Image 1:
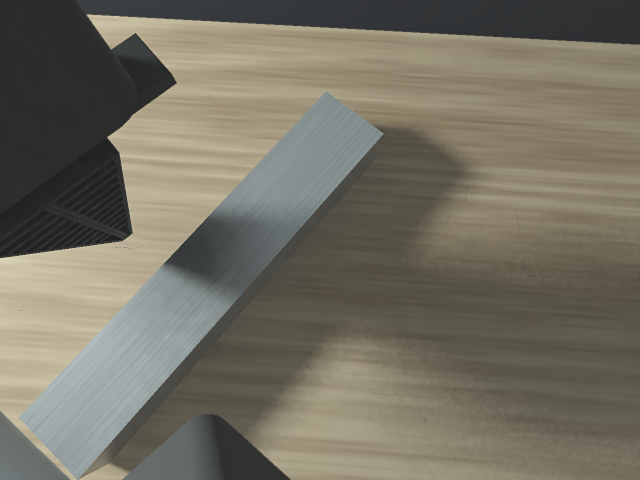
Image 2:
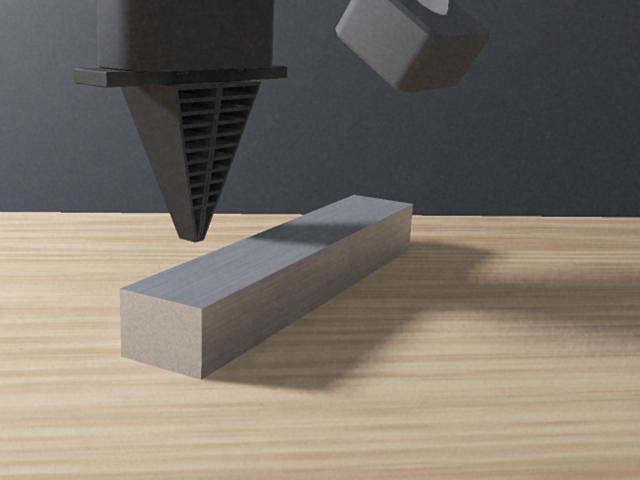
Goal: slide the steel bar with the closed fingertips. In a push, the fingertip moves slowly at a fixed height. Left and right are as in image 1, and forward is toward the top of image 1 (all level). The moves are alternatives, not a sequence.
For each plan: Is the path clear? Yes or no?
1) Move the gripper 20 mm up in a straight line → Yes
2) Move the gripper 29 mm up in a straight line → Yes
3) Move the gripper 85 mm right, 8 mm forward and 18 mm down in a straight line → No
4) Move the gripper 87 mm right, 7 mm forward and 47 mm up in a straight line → Yes
